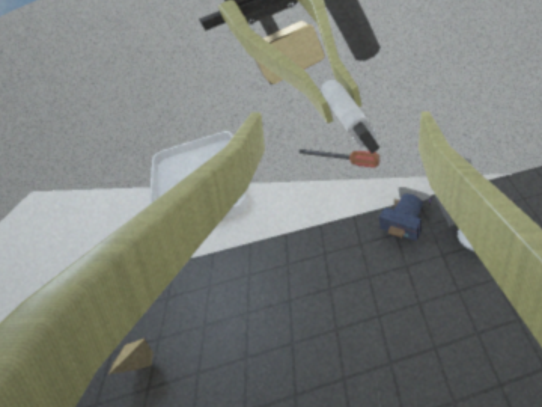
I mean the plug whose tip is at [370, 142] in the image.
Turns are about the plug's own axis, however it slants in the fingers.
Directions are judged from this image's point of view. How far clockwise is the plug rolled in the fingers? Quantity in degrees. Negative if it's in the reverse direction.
-13
